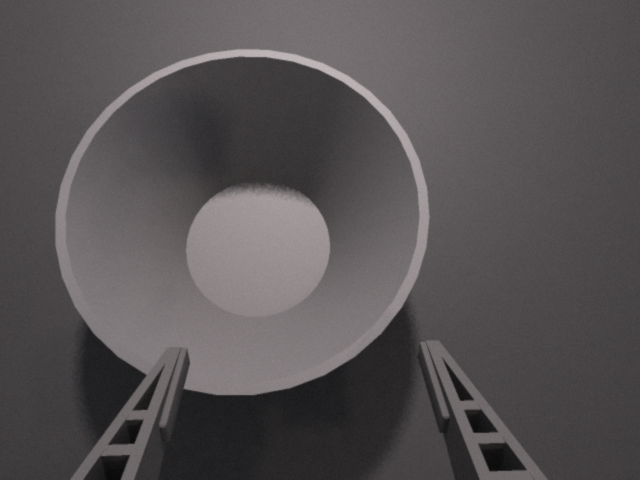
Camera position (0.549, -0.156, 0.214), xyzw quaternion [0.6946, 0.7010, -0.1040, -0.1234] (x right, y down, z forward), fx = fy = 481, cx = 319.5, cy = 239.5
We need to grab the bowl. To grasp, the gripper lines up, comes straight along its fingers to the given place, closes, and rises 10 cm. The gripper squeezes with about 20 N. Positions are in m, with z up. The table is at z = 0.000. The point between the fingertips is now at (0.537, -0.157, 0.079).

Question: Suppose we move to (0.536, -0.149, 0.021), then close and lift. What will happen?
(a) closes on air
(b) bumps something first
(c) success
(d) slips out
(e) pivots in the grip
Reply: a

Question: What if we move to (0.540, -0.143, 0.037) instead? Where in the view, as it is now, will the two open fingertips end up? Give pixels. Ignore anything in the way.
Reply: (254, 376) and (431, 372)

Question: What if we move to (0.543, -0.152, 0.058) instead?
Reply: (219, 383) and (422, 378)
